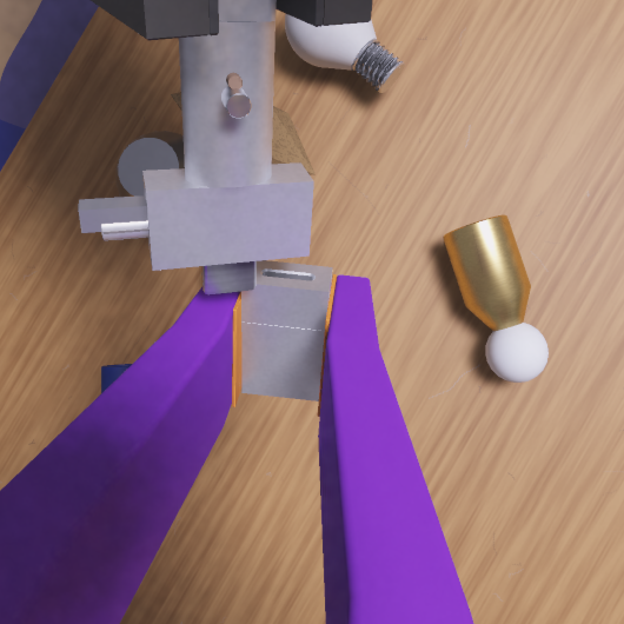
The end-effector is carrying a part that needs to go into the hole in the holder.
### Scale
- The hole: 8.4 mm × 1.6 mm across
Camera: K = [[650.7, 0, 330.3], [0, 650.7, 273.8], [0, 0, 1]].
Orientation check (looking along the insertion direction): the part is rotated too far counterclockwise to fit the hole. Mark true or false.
True
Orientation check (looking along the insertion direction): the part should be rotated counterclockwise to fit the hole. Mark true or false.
False
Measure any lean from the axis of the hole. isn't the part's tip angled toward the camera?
yes
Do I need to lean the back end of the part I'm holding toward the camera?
Yes.
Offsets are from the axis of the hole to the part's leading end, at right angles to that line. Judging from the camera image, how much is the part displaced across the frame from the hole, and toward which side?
9 mm toward the left
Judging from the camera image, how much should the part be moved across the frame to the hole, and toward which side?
9 mm toward the right
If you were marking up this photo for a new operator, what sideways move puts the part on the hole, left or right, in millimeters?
Right, 9 mm
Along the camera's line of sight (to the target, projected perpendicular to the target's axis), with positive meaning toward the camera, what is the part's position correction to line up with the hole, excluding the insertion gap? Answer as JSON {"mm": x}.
{"mm": -5}
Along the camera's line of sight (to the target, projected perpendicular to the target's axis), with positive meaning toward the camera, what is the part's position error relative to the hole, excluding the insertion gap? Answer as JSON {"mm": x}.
{"mm": 5}
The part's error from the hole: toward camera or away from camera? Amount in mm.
Toward camera, 5 mm.
